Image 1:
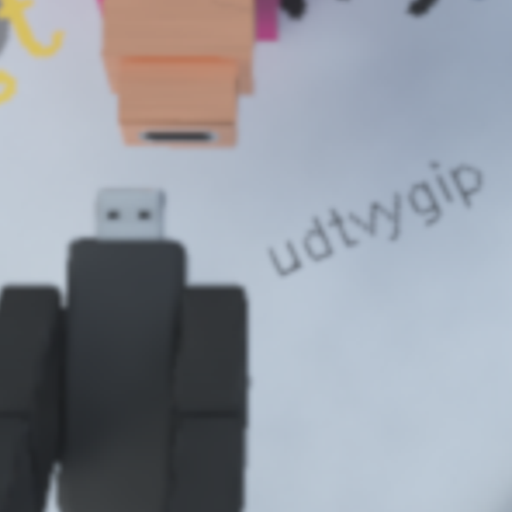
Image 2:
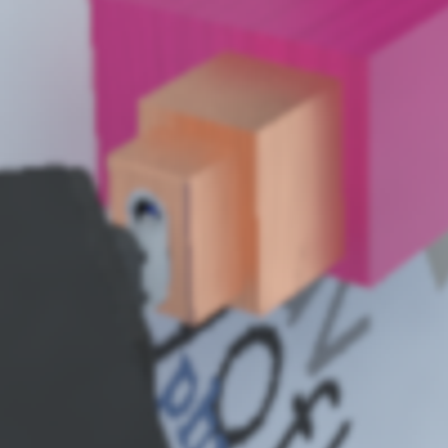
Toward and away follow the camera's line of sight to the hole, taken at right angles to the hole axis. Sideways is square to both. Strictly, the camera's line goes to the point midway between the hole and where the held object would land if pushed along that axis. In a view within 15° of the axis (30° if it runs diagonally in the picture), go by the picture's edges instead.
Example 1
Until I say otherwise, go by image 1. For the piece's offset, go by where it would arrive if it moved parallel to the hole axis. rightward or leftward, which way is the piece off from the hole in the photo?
leftward
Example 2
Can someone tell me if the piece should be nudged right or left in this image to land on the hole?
It should be nudged right.
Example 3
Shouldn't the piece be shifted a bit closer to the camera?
No
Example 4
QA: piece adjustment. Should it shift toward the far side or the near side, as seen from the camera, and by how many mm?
Far side, 7 mm
